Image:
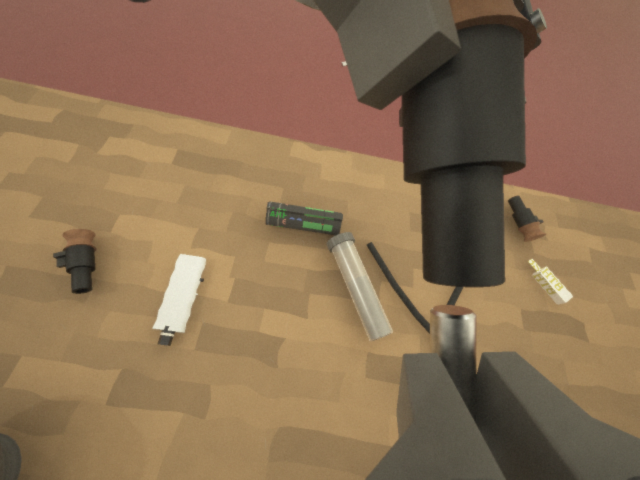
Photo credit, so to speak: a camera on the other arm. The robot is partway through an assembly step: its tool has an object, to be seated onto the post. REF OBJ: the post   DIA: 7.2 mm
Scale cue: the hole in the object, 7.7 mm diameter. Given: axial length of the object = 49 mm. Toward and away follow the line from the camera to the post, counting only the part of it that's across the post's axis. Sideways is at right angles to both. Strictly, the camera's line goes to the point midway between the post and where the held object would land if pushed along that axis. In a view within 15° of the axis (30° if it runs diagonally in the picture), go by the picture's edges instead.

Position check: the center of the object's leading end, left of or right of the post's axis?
Right

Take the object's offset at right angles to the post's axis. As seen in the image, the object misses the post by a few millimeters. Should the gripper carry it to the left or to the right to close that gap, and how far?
To the left, 1.4 mm

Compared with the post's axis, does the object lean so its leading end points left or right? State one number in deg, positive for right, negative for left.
1

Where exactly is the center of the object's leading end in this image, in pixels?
[461, 280]

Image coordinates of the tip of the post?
[452, 309]

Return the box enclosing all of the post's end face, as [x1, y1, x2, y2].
[433, 304, 472, 315]

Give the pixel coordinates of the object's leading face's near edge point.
[462, 287]

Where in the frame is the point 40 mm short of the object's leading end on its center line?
[456, 35]

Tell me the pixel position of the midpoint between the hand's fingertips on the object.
[449, 101]

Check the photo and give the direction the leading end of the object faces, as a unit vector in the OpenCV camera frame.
[0.03, 1.00, 0.03]

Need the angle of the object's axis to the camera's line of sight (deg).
80°

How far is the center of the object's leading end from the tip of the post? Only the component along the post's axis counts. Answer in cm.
0.52 cm

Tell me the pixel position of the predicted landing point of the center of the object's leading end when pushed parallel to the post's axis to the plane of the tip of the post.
[461, 311]

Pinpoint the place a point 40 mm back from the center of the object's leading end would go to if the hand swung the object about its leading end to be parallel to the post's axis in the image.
[461, 34]

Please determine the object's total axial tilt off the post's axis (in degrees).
1°
